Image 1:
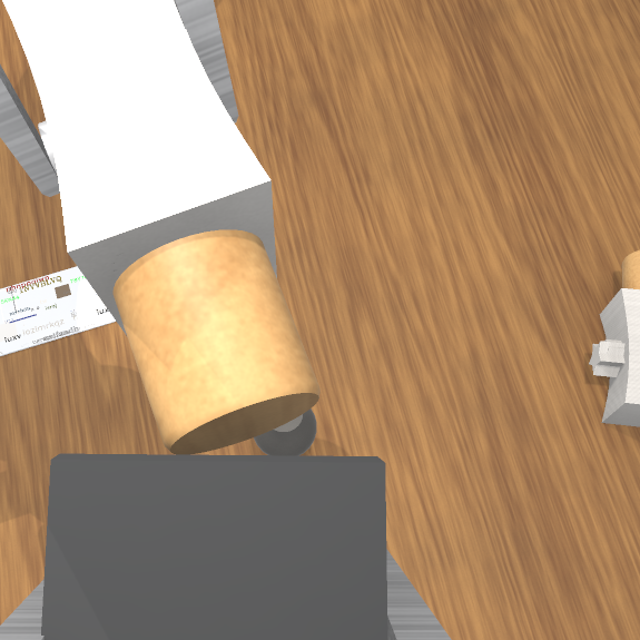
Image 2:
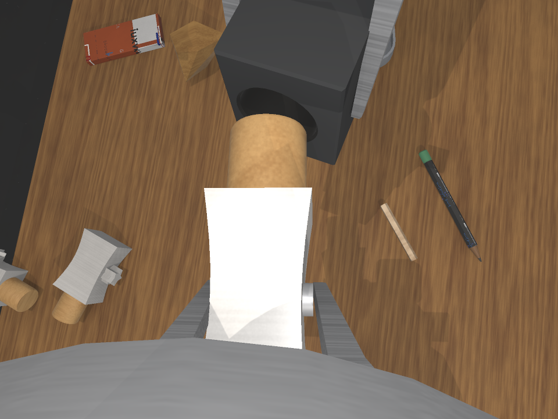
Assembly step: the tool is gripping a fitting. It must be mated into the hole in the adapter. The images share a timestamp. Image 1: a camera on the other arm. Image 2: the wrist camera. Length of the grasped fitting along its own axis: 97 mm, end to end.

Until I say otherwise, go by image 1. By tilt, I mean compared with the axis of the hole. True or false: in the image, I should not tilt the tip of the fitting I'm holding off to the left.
False
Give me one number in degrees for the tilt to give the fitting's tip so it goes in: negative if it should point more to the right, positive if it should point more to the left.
+20.5°
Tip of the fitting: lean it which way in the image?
Left
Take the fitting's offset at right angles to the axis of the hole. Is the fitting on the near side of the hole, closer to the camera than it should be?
Yes
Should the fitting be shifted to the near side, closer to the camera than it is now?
No
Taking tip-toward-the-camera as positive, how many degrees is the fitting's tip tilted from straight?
5.2 degrees
